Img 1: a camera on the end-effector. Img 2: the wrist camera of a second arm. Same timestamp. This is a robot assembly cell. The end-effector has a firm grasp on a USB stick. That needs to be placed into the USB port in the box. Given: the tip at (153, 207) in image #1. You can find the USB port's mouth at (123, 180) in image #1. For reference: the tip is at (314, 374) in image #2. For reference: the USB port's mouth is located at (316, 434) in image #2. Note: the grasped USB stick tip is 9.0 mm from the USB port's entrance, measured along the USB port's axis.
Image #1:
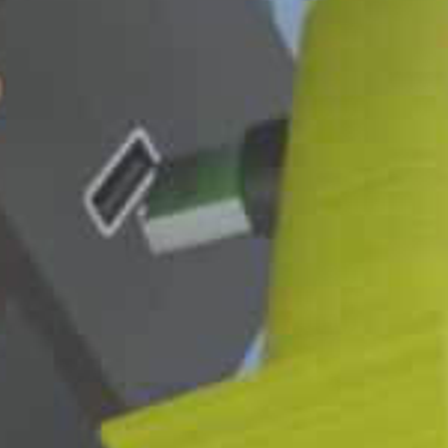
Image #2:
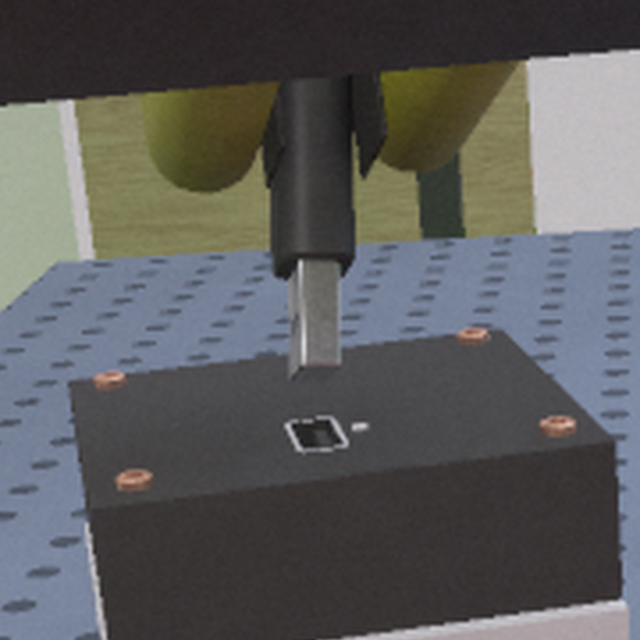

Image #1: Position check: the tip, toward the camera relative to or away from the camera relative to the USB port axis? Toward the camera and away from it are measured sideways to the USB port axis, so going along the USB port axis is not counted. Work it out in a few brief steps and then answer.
Image #1: tip at (153, 207), USB port at (123, 180)
Image #2: tip at (314, 374), USB port at (316, 434)
Let g be the gap along the axis, d the offset away from image #1's camera, and s the offset downward in image #1
s ≈ 3.5 mm
In image #1 it looks 3.1 mm out along the axis: 0.75 g + 0.66 d - 0.01 s = 3.1
In image #2 it looks 6.9 mm out along the axis: 0.96 g + 0.24 d - 0.13 s = 6.9
Solving: g = 9.0 mm, d = -5.5 mm
Final answer: Toward
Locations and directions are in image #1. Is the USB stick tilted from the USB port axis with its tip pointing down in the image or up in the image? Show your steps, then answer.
Tip at (153, 207)
10 mm back along its center line: (235, 186)
If it were straight, that would be at (222, 198)
The difference has a component of 10.2 px up in the image
At about 9.06 px/mm, that's 10.2 / 9.06 = 1.1 mm
Its tail end leans asin(1.1 / 10) = 6° that way, so its tip points down in the image
Final answer: Down
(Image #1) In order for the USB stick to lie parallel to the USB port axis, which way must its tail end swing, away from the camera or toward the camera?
Toward
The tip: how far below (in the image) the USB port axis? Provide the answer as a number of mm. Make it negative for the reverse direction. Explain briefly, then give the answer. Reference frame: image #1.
Tip at (153, 207), USB port at (123, 180)
Gap along the axis ≈ 9.0 mm
Pushed straight in, it lands at (95, 214)
Its miss has a component of 30.0 px down in the image
Scale that way ≈ 8.51 px/mm
Offset = 30.0 / 8.51 = 3.5 mm
Final answer: 3.5
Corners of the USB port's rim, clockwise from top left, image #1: (139, 132), (157, 163), (107, 231), (87, 198)
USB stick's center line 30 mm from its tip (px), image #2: (310, 113)
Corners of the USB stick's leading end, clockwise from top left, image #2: (301, 366), (341, 366), (327, 381), (289, 381)
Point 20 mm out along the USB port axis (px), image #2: (300, 268)
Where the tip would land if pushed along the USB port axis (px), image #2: (322, 449)
